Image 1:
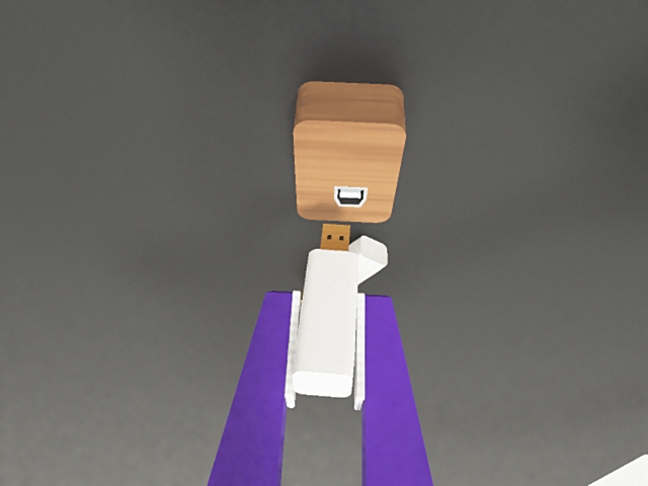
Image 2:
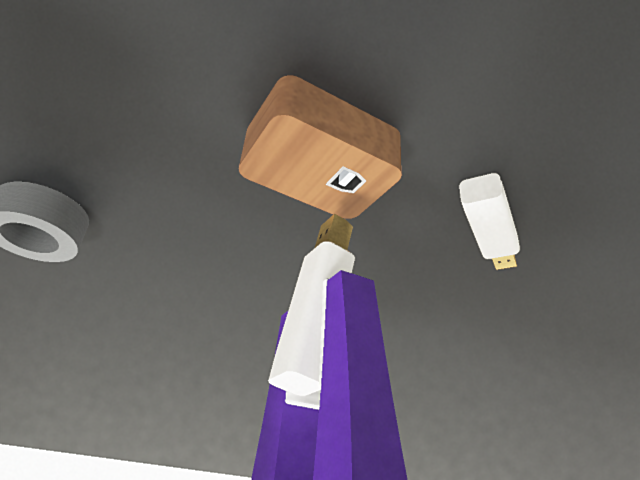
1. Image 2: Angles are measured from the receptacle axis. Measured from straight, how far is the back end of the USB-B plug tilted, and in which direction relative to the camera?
3°, toward the camera
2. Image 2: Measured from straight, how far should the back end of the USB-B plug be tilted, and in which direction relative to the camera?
3°, away from the camera
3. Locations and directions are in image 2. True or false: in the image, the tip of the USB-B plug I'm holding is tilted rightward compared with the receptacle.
True
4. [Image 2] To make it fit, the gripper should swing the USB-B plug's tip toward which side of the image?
Left
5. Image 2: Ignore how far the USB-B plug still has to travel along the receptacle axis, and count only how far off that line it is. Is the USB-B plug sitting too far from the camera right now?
Yes
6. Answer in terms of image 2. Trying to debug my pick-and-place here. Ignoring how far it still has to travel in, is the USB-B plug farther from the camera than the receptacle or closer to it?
Farther
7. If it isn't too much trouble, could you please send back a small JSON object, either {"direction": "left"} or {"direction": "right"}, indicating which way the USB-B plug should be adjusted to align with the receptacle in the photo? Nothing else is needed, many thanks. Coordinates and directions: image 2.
{"direction": "right"}
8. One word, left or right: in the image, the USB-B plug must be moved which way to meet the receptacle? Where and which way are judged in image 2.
right
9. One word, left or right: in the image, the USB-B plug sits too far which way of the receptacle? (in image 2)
left
